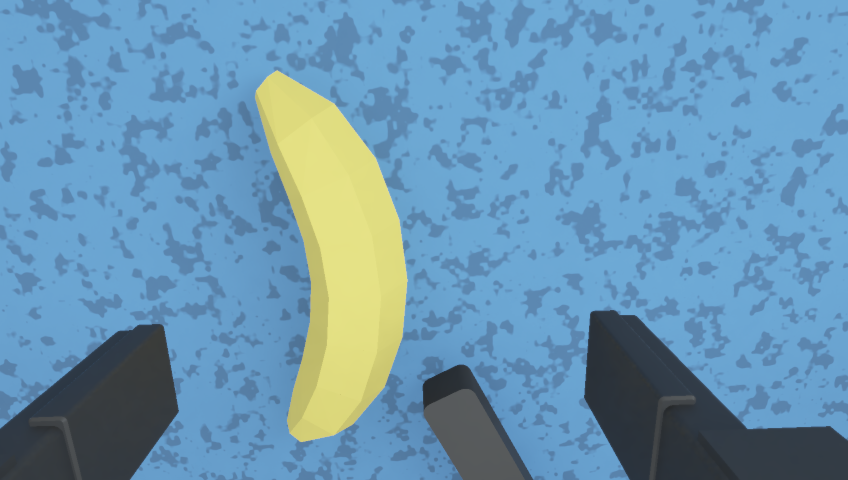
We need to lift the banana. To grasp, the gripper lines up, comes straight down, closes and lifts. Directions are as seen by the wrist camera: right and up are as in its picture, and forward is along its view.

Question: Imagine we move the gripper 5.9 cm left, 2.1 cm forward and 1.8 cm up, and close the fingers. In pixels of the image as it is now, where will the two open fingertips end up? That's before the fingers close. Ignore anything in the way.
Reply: (7, 292) and (367, 282)

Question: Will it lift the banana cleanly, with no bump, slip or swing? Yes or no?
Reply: No
